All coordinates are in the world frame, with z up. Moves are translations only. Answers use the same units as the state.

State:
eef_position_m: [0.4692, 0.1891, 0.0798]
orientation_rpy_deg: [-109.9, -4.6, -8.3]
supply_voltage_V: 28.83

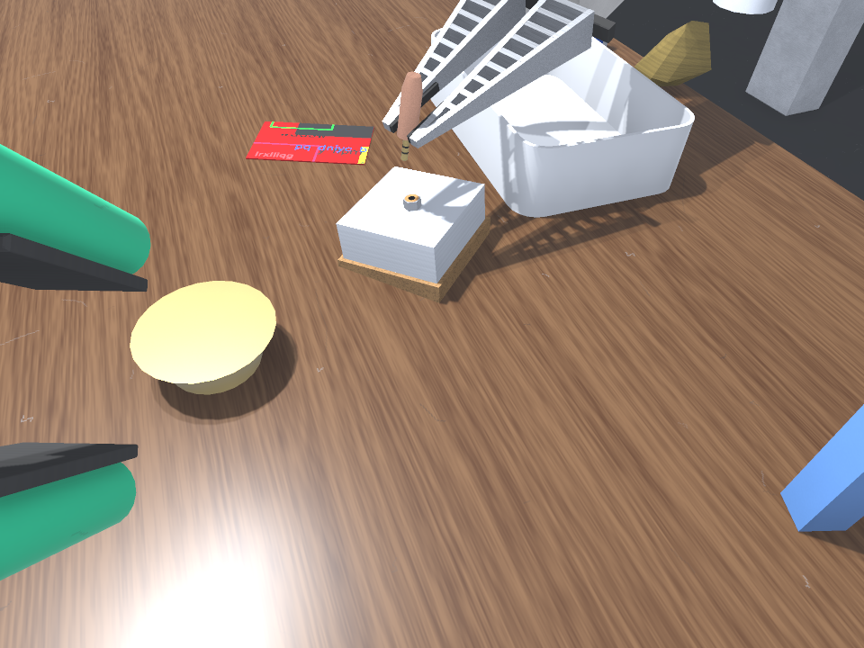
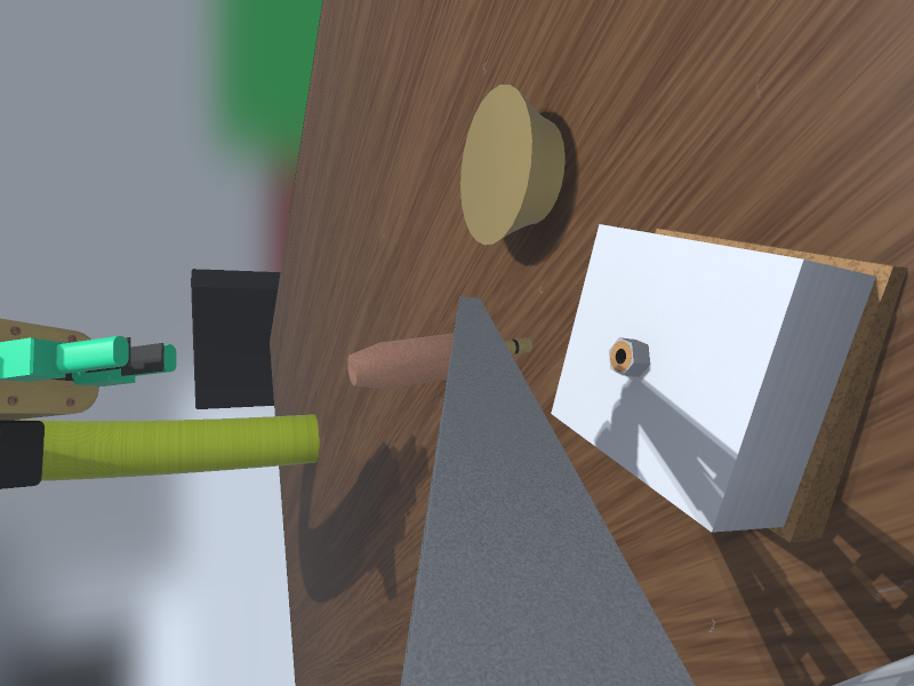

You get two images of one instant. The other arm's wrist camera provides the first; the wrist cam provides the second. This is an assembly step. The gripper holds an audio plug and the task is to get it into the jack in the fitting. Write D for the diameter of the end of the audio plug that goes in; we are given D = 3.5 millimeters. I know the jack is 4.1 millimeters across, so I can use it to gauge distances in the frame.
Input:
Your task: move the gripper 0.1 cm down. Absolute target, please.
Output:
[0.4692, 0.1891, 0.0788]
